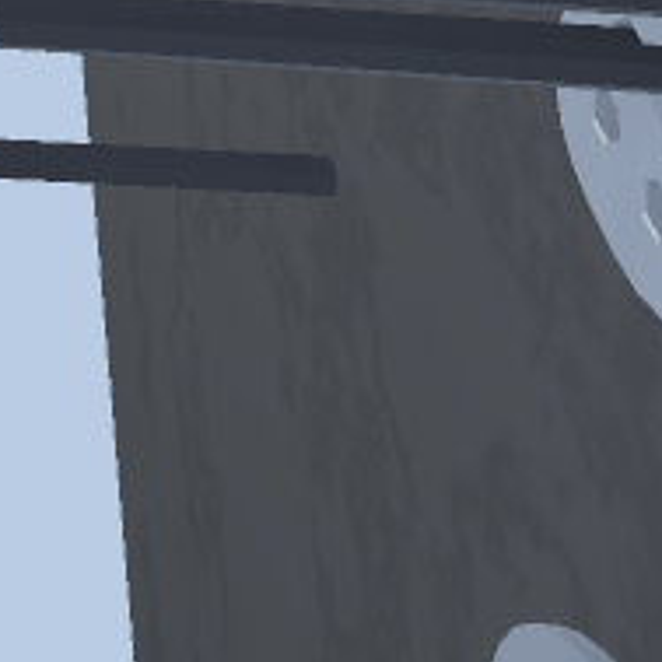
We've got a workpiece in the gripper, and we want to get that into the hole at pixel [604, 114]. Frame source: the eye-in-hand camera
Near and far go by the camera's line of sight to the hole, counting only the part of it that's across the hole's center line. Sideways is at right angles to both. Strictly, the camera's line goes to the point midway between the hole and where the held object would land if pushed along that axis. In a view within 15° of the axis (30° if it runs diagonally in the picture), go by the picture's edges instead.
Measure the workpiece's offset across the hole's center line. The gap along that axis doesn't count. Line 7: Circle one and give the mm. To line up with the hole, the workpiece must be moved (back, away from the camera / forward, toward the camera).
Forward, toward the camera, 4.2 mm
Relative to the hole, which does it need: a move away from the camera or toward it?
toward
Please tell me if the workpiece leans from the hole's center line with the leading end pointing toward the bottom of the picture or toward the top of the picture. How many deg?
up, 1°
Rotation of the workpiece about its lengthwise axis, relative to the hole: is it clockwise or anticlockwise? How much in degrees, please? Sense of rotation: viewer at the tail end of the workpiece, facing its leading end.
Can't tell exactly from this view: somewhere between 19° clockwise and 16° anticlockwise. A closer look or another angle would help.
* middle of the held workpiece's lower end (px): (331, 176)
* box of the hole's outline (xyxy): [591, 87, 617, 141]
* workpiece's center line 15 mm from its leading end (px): (156, 167)
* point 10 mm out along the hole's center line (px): (481, 105)
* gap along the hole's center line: 21.9 mm
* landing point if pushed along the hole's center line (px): (596, 196)
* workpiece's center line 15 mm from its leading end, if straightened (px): (155, 163)
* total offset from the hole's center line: 7.5 mm
